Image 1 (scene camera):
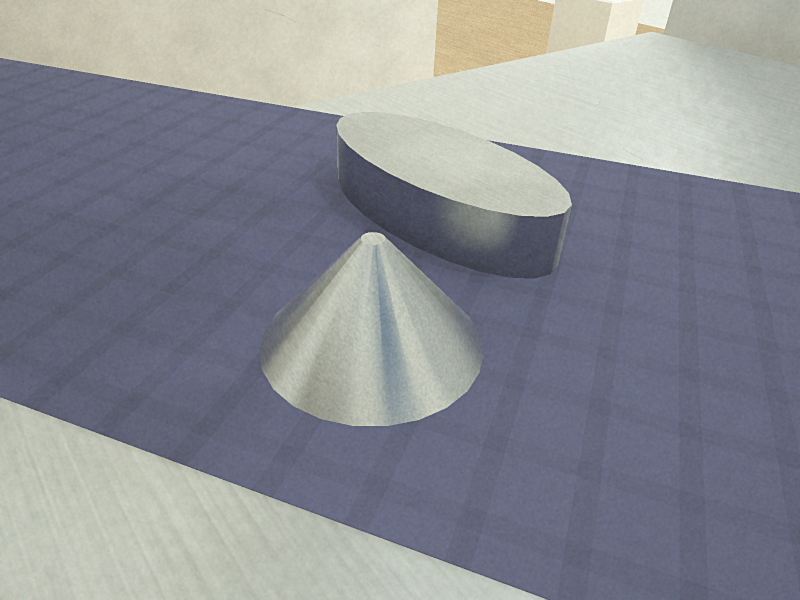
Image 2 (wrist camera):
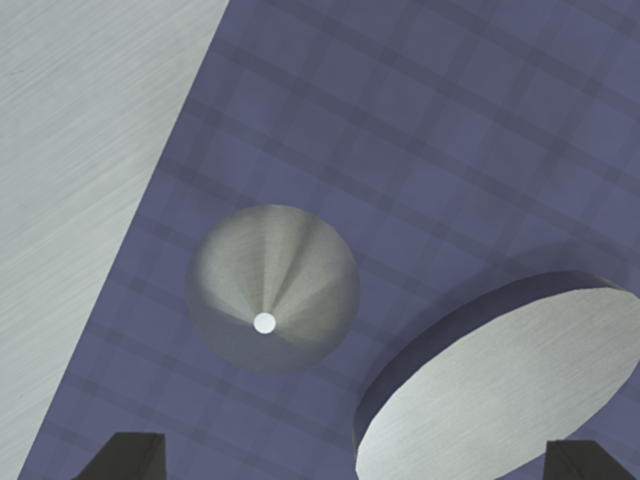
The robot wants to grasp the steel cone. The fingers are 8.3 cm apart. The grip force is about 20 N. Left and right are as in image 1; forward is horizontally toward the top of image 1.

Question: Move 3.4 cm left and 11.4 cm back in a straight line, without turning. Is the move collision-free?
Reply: Yes.
